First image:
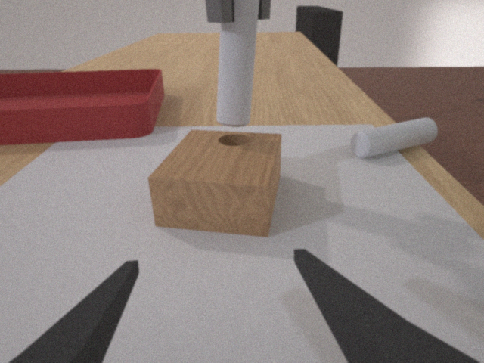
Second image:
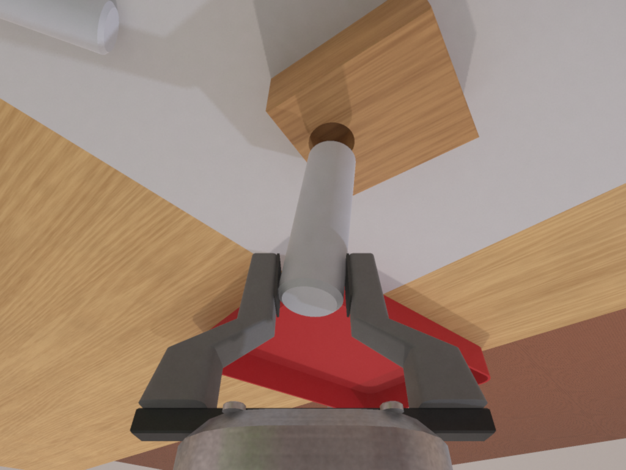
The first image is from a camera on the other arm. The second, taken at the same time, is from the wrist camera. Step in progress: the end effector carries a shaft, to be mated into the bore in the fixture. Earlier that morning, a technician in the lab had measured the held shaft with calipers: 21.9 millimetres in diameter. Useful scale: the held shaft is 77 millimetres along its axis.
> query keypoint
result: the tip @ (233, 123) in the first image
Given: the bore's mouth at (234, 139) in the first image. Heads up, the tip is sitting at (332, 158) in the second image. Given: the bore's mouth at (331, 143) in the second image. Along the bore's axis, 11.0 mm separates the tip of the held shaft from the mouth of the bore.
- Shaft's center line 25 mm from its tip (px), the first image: (235, 84)
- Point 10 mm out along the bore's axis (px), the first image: (234, 125)
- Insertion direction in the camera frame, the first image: [0.01, 0.89, 0.46]
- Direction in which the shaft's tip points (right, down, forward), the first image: [-0.07, 0.93, 0.37]
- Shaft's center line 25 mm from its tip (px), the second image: (326, 195)
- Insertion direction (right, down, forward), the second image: [0.00, -0.74, 0.67]
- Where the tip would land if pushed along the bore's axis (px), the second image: (331, 145)
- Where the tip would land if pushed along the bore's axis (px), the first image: (233, 139)

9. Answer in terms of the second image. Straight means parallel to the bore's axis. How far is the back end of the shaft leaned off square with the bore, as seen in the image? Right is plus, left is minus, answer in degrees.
-8°

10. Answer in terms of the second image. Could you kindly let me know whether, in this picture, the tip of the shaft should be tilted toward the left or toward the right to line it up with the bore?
The tip should be tilted toward the left.

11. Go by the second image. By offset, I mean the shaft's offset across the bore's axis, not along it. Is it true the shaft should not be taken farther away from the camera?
Yes

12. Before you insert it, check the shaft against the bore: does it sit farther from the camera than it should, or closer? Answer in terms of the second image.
Farther

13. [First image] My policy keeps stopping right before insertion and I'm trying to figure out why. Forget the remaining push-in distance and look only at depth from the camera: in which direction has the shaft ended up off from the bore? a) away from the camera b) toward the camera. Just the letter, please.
a

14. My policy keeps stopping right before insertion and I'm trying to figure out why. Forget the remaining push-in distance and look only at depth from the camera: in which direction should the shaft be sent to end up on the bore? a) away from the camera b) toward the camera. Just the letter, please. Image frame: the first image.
b

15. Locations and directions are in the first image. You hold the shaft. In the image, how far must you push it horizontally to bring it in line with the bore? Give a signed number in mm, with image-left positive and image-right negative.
-0.8 mm

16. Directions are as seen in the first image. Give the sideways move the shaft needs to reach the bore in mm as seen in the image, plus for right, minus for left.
+0.8 mm
